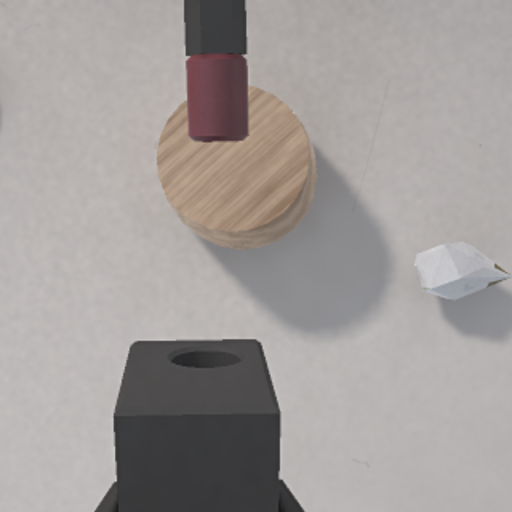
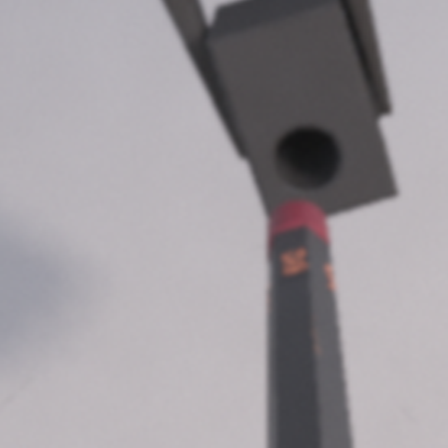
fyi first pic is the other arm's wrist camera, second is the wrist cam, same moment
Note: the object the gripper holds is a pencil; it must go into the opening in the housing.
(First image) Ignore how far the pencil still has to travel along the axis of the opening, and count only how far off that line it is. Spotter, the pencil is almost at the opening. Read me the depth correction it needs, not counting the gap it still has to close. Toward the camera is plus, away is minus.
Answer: +2 mm
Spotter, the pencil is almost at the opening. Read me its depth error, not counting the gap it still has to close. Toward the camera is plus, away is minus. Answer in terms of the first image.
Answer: -2 mm
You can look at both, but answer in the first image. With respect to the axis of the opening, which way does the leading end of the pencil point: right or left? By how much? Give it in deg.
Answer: right, 0.4 degrees
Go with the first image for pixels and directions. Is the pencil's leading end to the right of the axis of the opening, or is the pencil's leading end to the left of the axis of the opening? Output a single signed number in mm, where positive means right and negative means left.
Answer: 3
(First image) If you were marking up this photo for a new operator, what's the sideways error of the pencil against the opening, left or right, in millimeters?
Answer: Right, 3 mm
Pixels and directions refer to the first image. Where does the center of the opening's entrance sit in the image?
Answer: (205,356)
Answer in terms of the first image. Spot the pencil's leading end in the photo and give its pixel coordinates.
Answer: (218,140)
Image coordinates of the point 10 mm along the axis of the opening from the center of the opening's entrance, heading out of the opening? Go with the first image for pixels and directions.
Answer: (205,301)
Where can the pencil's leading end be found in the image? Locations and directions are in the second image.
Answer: (297,229)
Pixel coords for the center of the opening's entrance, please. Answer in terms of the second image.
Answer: (307,159)
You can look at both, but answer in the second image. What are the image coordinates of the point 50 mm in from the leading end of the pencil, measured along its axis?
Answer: (302,325)
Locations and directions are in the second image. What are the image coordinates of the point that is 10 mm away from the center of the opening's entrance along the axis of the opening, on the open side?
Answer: (307,172)
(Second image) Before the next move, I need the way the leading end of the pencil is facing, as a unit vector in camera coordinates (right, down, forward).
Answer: [0.02, -0.38, 0.93]
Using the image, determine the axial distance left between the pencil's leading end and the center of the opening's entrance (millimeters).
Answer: 38 mm
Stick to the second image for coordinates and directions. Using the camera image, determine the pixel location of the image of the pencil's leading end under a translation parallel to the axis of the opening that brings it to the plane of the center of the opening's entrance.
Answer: (295,175)
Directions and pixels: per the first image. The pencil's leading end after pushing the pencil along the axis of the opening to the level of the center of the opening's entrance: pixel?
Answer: (221,352)
